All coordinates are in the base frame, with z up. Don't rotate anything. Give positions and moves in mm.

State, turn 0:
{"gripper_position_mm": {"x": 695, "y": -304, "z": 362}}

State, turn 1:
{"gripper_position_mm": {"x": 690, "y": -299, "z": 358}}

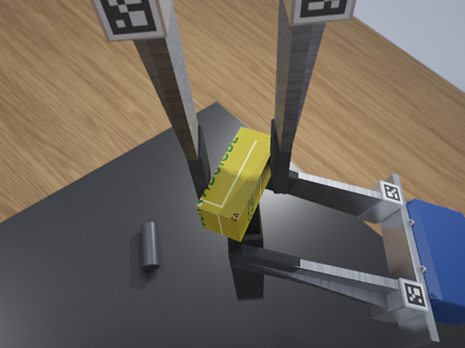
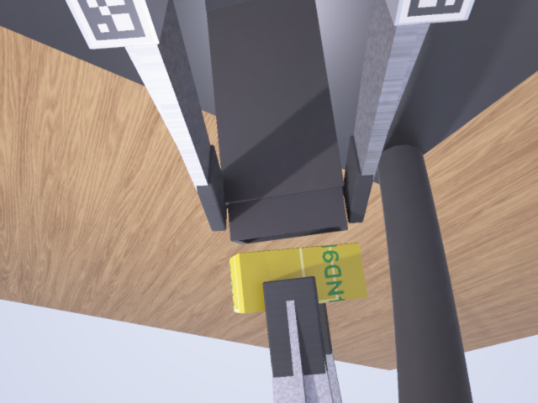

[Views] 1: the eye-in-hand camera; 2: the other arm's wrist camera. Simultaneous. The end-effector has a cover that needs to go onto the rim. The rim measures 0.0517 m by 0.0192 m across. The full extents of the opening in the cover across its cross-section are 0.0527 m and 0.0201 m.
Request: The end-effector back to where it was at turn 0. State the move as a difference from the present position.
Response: {"x": 5, "y": -5, "z": 4}
